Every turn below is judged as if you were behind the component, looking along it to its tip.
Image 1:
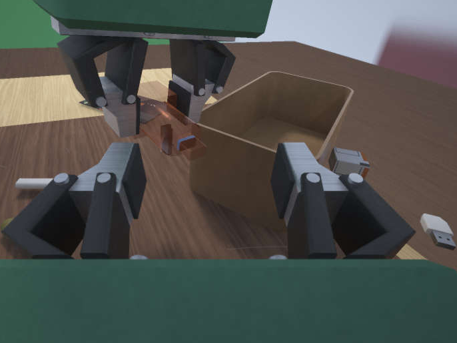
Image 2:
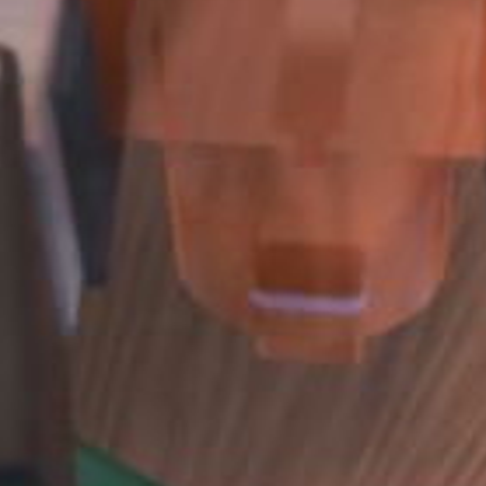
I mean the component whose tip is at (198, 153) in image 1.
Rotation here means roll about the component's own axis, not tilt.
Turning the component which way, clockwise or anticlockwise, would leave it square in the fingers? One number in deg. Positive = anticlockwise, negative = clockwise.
4.7
